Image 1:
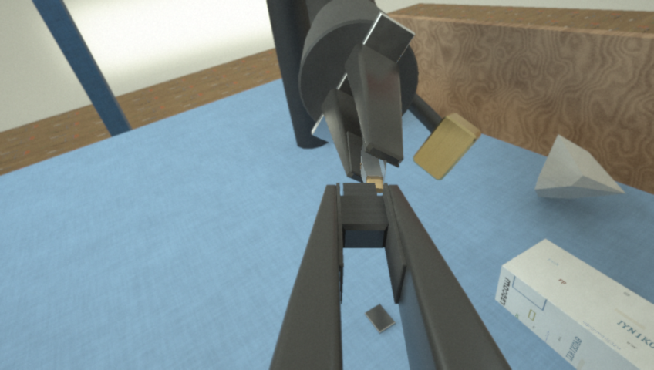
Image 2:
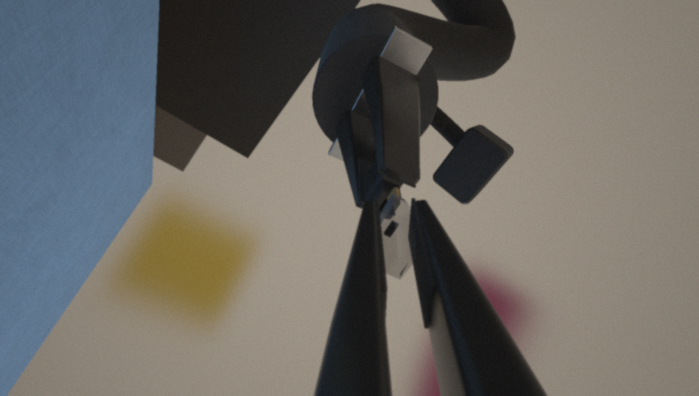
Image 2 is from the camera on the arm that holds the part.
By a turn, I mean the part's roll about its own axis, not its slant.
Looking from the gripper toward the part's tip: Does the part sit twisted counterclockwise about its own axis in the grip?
No
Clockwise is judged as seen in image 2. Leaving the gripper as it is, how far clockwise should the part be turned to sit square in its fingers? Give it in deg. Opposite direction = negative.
-29
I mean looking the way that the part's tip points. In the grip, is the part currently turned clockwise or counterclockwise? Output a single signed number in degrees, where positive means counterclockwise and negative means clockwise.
-29
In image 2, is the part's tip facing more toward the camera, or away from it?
Away
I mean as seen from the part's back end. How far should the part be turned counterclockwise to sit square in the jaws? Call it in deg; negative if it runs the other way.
+29
